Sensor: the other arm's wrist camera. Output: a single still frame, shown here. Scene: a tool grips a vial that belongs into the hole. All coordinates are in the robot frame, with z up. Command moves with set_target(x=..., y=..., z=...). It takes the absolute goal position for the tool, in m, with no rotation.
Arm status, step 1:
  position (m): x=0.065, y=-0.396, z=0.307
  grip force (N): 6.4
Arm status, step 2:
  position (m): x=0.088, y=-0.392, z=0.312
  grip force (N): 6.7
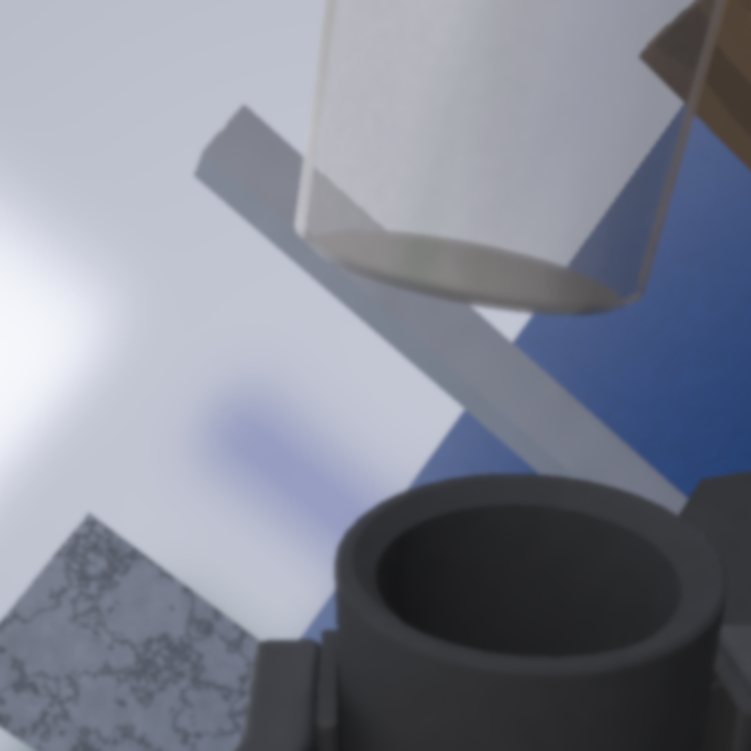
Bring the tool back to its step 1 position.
set_target(x=0.065, y=-0.396, z=0.307)
